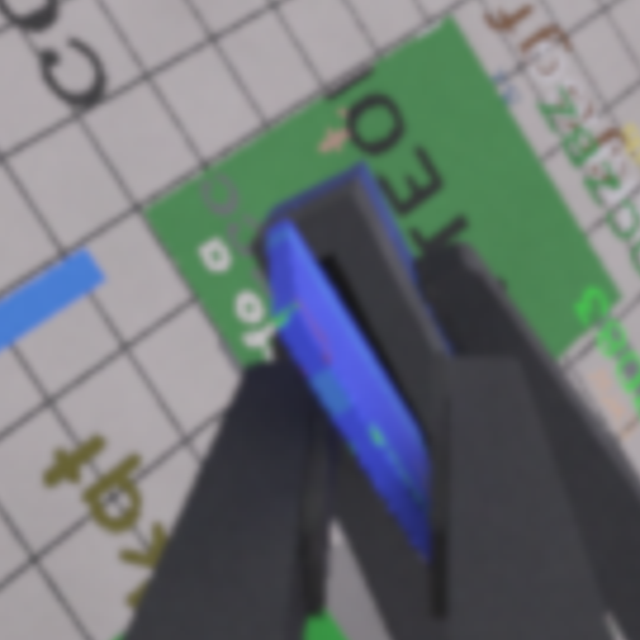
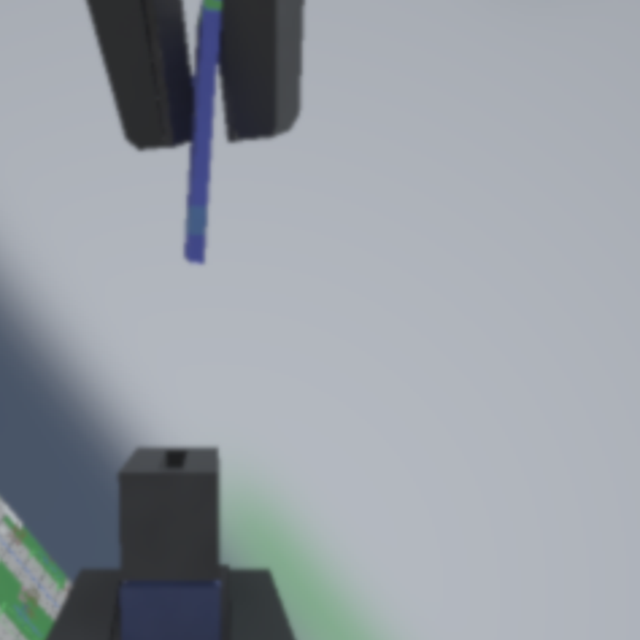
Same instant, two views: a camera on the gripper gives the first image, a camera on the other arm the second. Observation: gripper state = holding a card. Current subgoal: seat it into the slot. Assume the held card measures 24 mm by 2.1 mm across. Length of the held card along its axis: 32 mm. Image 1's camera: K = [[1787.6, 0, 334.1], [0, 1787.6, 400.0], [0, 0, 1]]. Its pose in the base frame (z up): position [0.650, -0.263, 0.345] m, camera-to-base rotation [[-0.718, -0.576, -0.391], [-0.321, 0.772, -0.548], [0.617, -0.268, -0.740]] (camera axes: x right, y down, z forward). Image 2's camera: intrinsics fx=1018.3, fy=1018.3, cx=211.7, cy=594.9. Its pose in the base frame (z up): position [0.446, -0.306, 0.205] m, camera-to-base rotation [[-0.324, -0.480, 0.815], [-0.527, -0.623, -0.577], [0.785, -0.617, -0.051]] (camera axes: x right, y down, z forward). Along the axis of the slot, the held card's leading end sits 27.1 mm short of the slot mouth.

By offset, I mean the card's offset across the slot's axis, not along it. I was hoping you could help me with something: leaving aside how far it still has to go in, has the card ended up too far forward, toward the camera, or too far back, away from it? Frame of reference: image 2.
back

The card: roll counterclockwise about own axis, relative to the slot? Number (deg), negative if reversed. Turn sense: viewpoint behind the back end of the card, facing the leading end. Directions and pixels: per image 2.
3

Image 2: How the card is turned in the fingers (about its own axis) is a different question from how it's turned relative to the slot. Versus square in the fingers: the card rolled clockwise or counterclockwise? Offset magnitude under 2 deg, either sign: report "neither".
Counterclockwise

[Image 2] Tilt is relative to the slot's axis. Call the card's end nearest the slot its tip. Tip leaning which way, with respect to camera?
Away from the camera.

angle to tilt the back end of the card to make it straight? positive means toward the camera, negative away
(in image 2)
-6°

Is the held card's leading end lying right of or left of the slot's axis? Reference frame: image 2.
Right

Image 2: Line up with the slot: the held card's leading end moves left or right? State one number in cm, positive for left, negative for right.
0.29

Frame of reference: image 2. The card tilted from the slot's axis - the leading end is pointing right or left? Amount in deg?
Left, 4 deg
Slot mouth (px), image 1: (373,360)
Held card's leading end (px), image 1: (344,332)
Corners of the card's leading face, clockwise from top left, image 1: (267,229), (287,218), (418,431), (399,442)
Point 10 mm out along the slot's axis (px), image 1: (369,383)
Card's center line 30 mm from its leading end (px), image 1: (366,440)
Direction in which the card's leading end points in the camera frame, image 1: [-0.05, -0.31, 0.95]
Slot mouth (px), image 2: (174,458)
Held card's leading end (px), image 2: (193,260)
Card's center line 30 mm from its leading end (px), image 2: (207,23)
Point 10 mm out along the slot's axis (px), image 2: (173,385)
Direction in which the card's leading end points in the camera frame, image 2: [-0.07, 0.94, 0.34]
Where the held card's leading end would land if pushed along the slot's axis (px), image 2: (194,451)
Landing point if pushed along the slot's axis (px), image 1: (358,278)

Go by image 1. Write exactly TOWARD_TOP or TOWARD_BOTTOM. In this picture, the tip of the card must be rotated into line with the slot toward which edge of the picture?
TOWARD_BOTTOM

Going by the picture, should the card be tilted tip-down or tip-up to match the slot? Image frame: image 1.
tip-down
